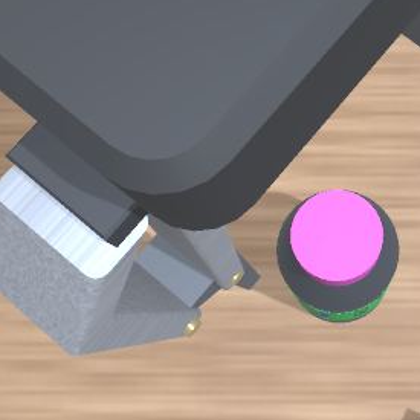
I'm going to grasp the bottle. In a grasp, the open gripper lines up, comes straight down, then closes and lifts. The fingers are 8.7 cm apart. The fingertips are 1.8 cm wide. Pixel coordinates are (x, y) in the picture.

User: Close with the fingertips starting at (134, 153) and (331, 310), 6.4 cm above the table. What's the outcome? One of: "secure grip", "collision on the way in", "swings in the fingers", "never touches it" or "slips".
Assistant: collision on the way in
